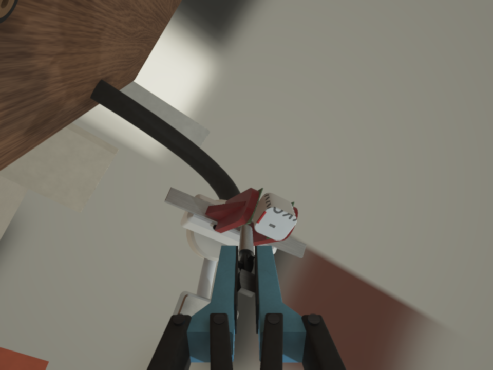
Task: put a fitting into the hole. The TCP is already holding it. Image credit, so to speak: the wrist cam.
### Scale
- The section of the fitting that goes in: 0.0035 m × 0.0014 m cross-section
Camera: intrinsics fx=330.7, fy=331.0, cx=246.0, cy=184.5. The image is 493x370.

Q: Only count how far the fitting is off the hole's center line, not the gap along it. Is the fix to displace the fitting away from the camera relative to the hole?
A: Yes
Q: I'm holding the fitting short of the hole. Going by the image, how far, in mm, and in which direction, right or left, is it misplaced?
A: 15.0 mm, left
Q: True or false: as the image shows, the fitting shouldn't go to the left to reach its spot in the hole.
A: True
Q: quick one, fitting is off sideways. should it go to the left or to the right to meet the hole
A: to the right
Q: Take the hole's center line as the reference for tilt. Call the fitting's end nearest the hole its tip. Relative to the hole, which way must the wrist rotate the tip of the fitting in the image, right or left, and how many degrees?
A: Left, 3 degrees
